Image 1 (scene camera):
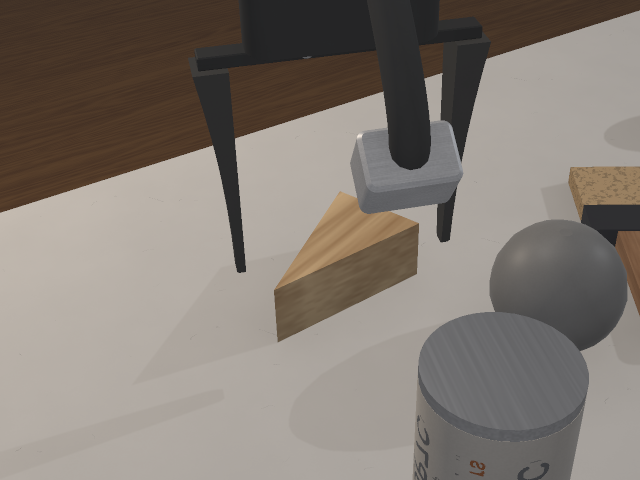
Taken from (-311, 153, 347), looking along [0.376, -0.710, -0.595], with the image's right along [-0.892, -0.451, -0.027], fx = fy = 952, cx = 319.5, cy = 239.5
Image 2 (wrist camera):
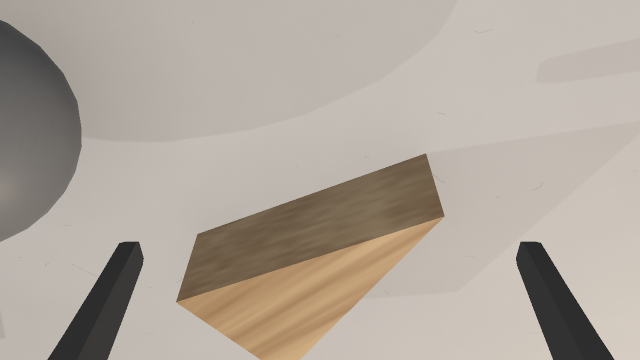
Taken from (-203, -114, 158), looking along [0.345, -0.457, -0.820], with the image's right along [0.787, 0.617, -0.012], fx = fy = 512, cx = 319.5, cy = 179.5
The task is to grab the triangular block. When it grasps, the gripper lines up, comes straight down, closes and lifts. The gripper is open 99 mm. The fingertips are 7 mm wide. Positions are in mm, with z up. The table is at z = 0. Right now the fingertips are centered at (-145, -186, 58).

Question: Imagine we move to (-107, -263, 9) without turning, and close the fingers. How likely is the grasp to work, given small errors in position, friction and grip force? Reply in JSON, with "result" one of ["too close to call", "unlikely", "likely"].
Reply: {"result": "too close to call"}
